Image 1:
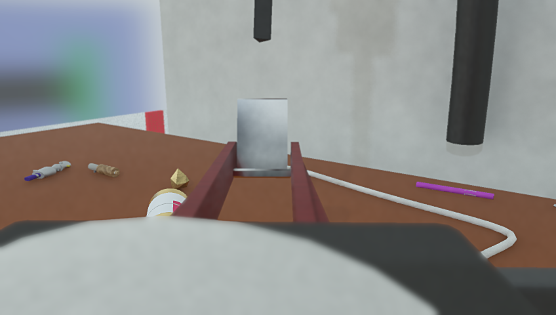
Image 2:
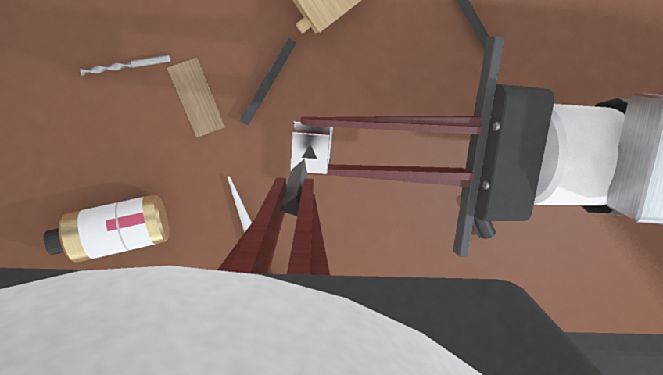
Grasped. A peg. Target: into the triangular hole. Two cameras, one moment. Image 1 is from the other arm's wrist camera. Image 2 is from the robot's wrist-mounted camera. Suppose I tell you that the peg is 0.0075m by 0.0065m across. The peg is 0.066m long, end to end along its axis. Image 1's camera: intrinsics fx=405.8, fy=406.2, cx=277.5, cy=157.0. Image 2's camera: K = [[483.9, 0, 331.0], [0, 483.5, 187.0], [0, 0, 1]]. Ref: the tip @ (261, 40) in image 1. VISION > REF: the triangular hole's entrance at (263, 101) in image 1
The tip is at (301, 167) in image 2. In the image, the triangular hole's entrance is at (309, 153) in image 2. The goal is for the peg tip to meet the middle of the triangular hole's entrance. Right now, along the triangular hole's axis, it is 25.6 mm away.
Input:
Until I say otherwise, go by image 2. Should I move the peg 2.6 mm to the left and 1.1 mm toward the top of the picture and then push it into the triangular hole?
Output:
No. That move goes the wrong way. Roll the peg 15° anticlockwise, as seen from its back end. Shift the peg 2.6 mm to the right and 1.1 mm toward the top of the picture. Then push it straight in.
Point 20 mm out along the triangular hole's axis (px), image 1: (263, 52)
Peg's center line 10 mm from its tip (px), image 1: (261, 16)
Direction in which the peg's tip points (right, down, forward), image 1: [-0.04, 1.00, 0.03]
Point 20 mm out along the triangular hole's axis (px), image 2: (307, 162)
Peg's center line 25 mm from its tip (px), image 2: (298, 179)
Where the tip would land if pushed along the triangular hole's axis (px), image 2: (304, 155)
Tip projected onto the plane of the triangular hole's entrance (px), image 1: (260, 101)

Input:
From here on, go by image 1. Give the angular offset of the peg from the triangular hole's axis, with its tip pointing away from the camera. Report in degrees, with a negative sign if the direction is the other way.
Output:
1
